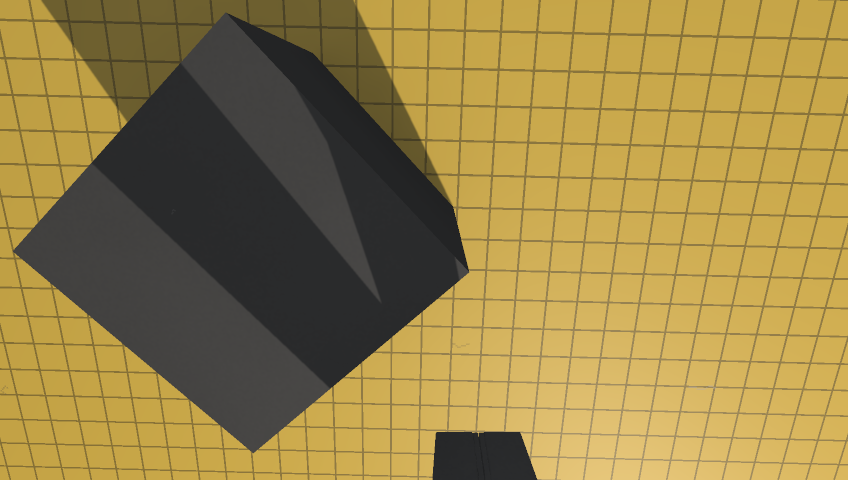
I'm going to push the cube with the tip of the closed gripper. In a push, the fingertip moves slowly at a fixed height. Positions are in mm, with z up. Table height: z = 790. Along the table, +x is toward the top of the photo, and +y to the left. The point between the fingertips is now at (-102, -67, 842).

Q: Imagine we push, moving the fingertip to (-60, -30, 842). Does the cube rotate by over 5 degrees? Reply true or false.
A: false

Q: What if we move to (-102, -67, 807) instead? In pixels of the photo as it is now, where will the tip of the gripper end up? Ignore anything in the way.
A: (465, 377)

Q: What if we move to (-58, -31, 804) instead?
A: (335, 225)

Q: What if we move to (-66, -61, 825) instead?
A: (450, 281)

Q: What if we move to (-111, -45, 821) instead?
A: (387, 434)
